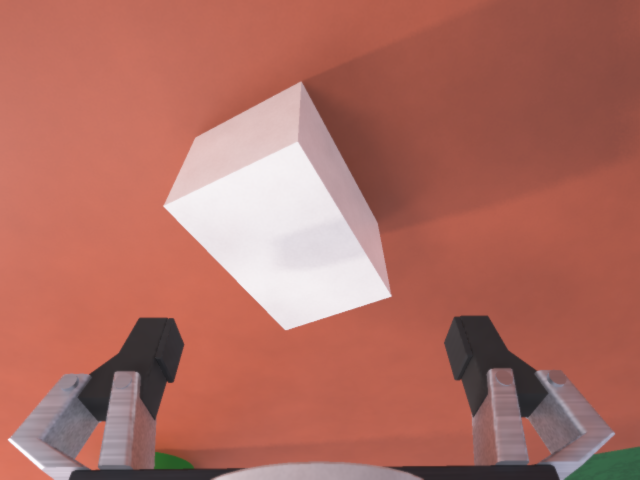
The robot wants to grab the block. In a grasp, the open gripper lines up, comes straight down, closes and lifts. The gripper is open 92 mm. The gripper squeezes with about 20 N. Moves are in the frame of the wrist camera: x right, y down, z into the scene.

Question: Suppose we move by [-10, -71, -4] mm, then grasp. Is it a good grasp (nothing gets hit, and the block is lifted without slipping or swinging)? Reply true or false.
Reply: false

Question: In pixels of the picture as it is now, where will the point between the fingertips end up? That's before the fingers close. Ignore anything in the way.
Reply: [283, 119]

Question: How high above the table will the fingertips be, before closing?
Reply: 19 mm
